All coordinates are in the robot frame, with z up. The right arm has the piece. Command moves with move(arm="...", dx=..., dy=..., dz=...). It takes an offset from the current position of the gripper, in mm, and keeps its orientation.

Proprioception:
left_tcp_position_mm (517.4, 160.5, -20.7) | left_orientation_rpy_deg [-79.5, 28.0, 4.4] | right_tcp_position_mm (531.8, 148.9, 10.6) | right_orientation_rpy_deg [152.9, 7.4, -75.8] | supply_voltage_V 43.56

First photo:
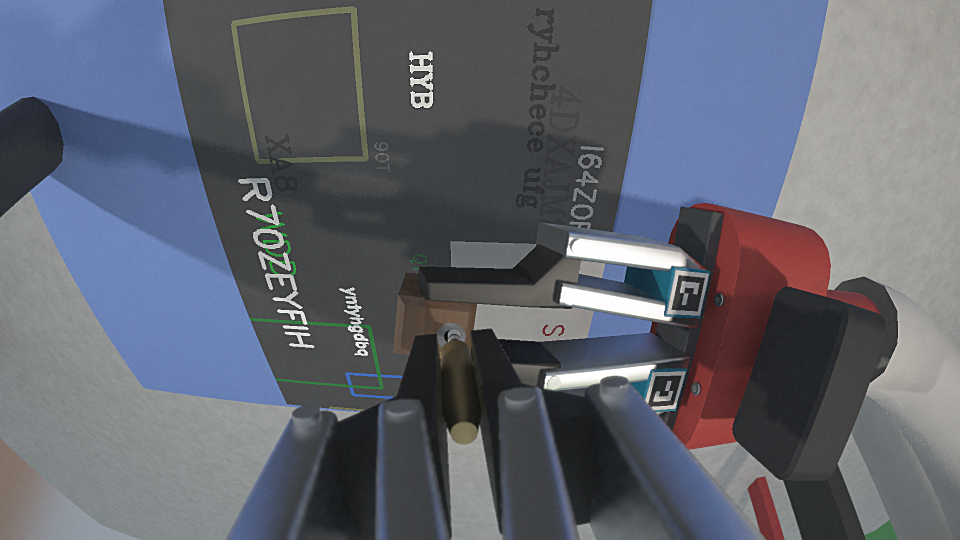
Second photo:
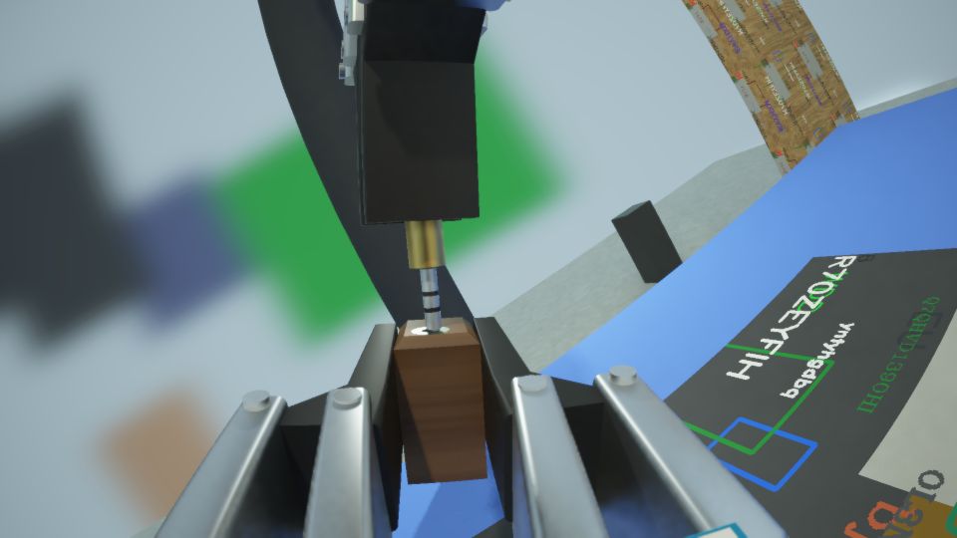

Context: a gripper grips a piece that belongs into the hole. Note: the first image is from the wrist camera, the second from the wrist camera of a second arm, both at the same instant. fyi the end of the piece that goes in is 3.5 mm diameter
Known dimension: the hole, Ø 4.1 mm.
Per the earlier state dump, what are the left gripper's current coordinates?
(517.4, 160.5, -20.7)
